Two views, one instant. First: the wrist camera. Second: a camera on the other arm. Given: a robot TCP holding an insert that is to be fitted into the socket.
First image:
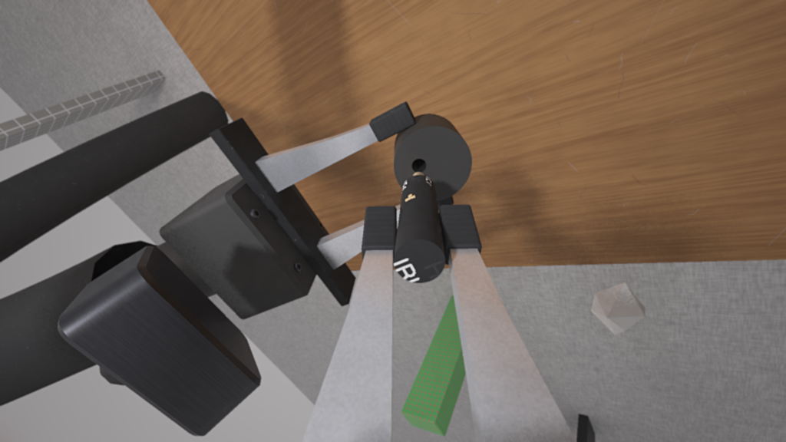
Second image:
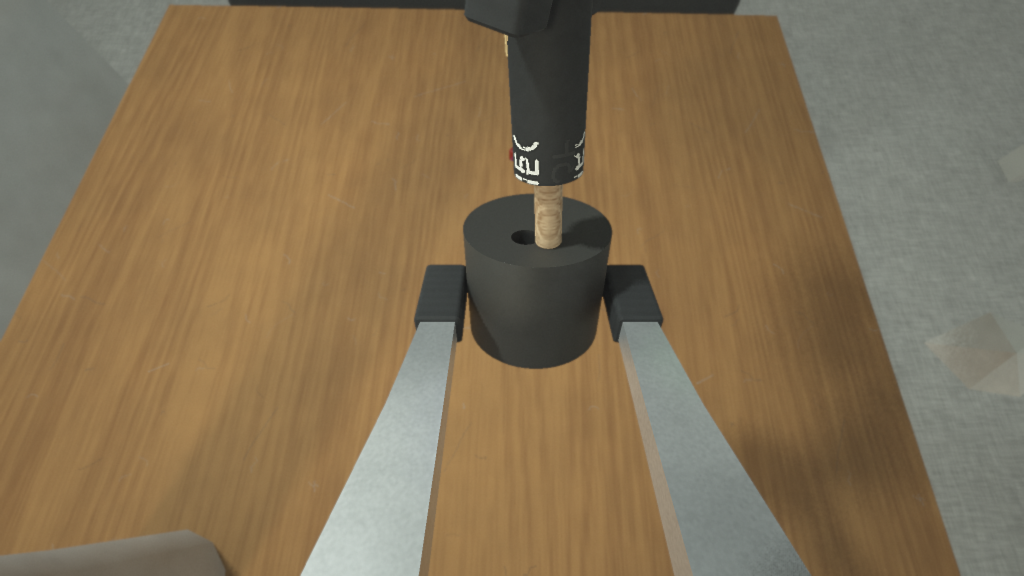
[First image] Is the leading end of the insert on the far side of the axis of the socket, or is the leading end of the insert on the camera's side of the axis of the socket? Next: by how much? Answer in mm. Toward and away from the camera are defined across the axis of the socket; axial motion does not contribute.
far side, 5 mm
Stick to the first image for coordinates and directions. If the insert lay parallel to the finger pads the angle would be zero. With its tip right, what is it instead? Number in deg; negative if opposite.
3
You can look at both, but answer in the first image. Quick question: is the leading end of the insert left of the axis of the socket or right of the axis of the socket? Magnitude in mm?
left, 1 mm
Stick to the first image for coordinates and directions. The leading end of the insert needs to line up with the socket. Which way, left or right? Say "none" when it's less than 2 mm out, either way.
none
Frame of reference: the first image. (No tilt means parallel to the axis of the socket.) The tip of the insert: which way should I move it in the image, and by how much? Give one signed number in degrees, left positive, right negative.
3°
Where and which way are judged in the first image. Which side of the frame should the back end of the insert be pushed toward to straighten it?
Right
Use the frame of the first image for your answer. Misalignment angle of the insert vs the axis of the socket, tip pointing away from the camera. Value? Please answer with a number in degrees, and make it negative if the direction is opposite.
2
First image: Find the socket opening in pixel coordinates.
(419, 165)
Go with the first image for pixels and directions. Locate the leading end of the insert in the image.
(418, 177)
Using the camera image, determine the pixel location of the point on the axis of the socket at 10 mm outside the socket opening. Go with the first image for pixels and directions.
(420, 173)
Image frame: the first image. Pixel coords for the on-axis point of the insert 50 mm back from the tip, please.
(419, 230)
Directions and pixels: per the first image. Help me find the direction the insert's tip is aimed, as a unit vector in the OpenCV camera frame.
[0.07, -0.43, 0.90]
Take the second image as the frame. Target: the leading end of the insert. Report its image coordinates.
(548, 241)
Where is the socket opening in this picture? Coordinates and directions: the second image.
(525, 237)
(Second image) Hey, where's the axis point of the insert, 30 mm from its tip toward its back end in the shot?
(548, 92)
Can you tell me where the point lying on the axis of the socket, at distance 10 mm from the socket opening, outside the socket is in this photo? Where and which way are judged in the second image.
(526, 194)
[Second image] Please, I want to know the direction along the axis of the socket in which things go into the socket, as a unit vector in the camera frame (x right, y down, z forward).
[0.00, 0.80, 0.61]
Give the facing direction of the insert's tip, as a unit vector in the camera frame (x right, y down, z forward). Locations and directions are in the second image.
[0.05, 0.77, 0.63]
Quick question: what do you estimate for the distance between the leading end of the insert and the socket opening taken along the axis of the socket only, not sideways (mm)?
0 mm
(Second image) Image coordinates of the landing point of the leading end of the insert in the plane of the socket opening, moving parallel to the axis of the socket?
(548, 243)
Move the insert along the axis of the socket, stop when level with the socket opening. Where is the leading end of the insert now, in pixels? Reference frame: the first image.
(418, 177)
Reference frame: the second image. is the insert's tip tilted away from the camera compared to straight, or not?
yes
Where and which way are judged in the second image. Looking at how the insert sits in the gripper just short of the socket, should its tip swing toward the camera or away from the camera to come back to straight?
Its tip should swing 2° toward the camera.
